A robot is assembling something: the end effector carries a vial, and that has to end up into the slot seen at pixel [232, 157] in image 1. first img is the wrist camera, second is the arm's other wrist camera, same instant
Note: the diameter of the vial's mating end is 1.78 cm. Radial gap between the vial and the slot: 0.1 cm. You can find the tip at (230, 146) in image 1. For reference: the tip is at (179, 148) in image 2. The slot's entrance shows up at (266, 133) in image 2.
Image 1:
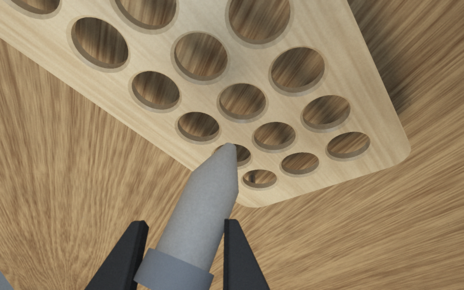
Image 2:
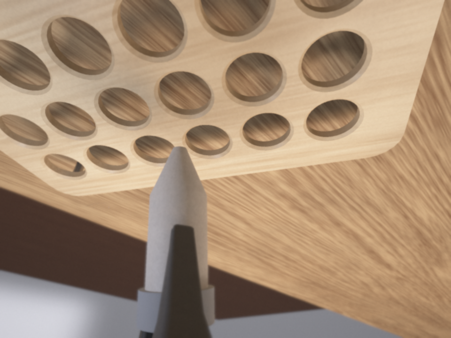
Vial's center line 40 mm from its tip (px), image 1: (185, 252)
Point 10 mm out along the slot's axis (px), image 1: (231, 173)
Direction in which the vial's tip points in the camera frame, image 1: [0.35, -0.82, 0.46]
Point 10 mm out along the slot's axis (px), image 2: (267, 151)
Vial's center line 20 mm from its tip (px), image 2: (178, 208)
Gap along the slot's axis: 21.4 mm
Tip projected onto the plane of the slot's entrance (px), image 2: (187, 106)
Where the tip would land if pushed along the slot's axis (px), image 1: (233, 108)

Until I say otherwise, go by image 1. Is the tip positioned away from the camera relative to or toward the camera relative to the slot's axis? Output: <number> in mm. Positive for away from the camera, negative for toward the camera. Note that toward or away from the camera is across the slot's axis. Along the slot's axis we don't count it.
-34.0

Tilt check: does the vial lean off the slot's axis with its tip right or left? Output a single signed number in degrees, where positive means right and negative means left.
+17

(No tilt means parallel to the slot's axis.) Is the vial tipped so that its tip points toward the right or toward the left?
Its tip points toward the right.

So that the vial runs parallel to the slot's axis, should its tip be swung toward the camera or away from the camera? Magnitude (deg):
Away, 12°

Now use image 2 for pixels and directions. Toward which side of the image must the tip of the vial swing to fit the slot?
Right

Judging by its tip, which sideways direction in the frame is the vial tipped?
Left
